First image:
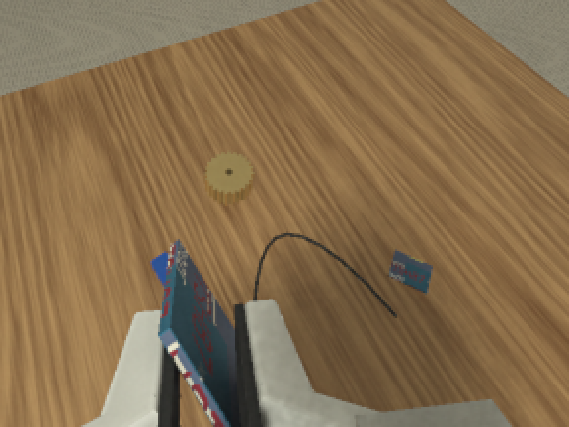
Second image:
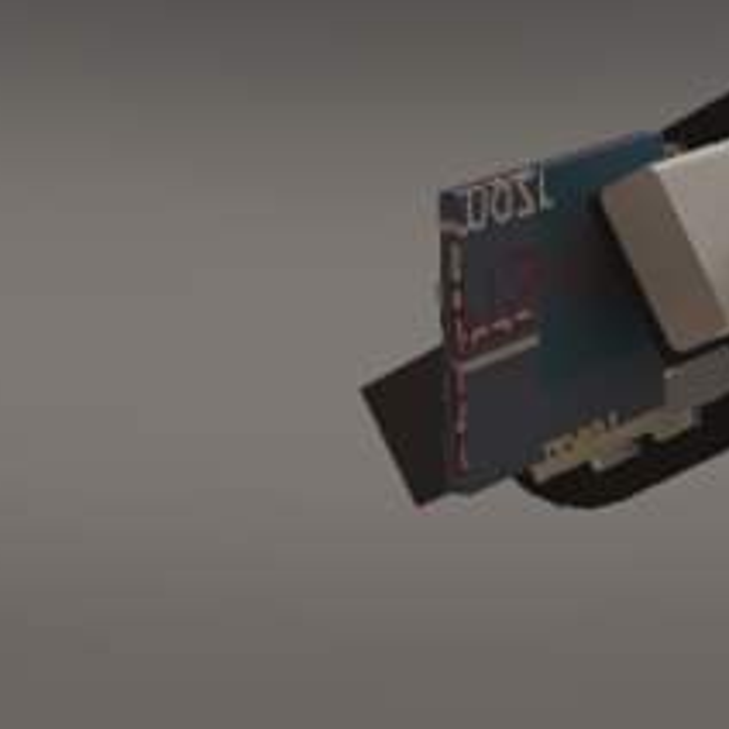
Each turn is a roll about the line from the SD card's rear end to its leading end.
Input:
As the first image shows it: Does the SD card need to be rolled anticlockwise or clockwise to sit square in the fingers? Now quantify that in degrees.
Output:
clockwise, 30 deg
